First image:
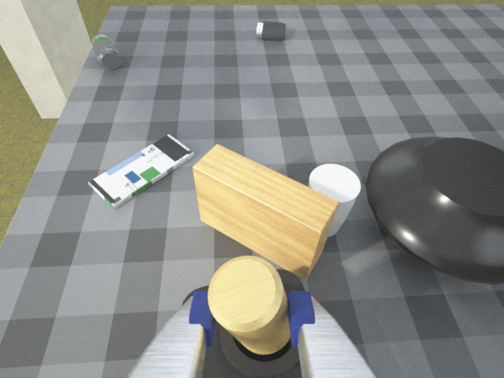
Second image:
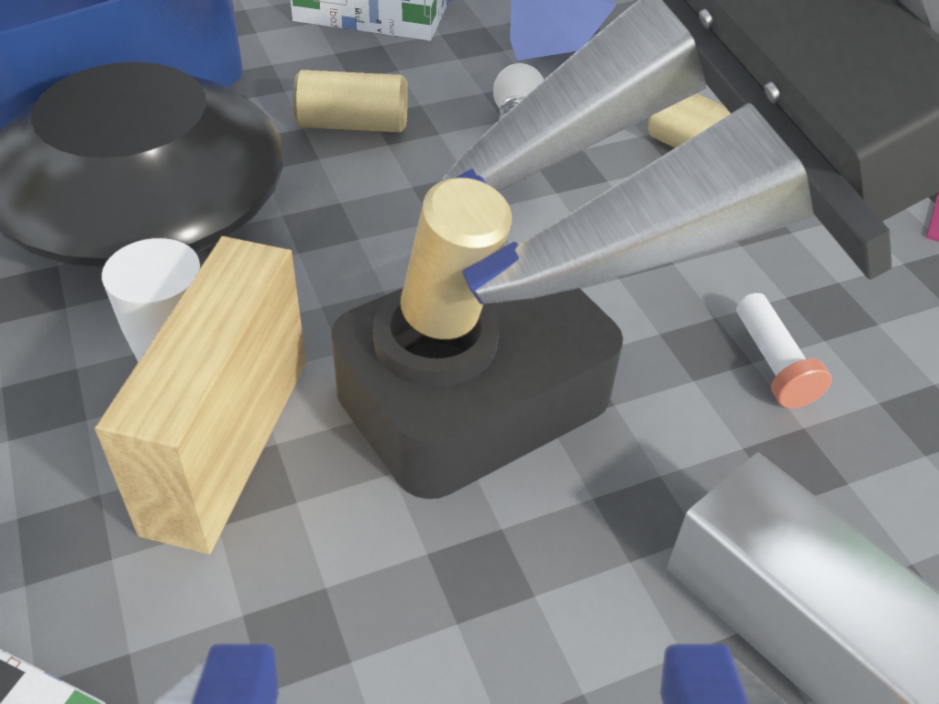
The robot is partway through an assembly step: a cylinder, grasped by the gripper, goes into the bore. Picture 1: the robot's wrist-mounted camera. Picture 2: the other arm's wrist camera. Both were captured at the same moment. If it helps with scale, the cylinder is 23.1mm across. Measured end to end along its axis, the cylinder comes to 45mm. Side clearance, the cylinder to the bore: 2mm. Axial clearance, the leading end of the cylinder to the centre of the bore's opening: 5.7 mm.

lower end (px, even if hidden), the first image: (264, 324)
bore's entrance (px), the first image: (263, 326)
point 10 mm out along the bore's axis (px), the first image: (265, 318)
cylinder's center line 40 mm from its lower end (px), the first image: (246, 294)
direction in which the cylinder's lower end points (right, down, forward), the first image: [0.17, 0.55, 0.82]
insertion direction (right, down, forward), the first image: [-0.02, 0.64, 0.77]
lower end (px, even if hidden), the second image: (439, 309)
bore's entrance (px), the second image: (436, 324)
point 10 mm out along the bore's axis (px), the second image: (436, 300)
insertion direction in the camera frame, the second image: [-0.04, 0.68, 0.74]
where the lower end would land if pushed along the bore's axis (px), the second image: (438, 323)
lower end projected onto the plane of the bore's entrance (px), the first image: (264, 328)
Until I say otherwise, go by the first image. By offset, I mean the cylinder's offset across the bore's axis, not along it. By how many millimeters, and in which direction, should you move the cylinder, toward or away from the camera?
0.8 mm away from the camera
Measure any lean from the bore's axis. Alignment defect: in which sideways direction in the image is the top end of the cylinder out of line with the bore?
Left
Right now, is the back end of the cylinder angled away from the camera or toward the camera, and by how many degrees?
Toward the camera, 8 degrees
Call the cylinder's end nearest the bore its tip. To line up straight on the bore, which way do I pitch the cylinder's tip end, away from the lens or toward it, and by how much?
Toward the lens, 8°
